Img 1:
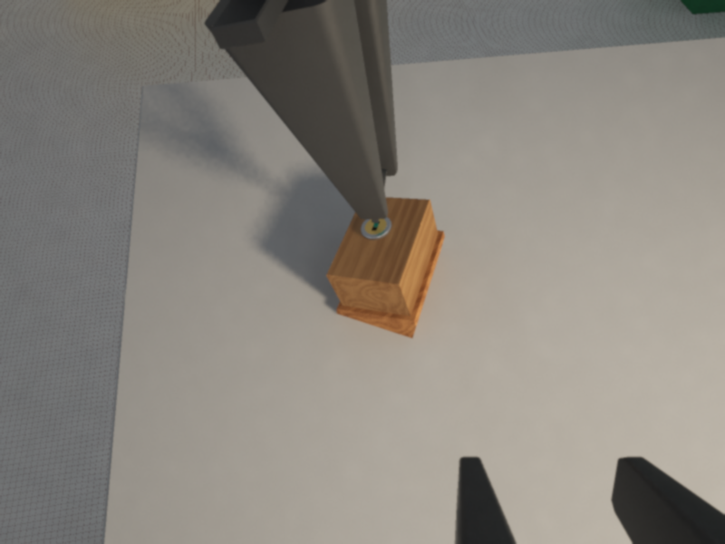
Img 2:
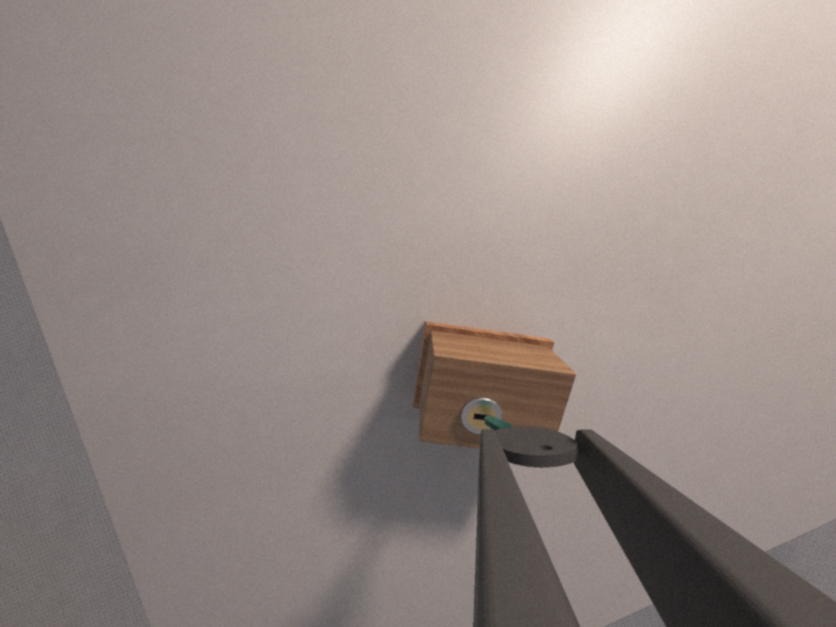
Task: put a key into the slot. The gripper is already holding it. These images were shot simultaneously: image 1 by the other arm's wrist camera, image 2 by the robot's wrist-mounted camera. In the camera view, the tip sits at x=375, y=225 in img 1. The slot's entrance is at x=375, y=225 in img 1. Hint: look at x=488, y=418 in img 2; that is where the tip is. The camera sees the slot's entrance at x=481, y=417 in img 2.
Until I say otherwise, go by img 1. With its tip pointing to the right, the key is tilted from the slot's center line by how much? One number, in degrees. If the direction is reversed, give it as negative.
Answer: -12
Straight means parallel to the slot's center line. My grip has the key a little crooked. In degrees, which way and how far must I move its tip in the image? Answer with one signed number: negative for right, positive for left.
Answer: -12°
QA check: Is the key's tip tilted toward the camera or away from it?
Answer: The tip is tilted 20° away from the camera.
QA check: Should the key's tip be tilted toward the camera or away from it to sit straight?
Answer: The tip should be tilted 20° toward the camera.
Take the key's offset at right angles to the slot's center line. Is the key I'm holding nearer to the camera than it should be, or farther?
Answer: It's nearer than it should be.
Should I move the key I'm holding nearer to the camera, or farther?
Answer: I should move it farther.
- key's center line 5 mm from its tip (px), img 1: x=376, y=221
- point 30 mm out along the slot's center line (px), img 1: x=361, y=187
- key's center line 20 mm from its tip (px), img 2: x=513, y=433
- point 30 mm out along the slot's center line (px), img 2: x=499, y=470
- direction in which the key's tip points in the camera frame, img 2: [-0.21, 0.06, 0.98]
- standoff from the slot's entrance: 2.6 mm
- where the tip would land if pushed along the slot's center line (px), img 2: x=487, y=414
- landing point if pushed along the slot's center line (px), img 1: x=377, y=228
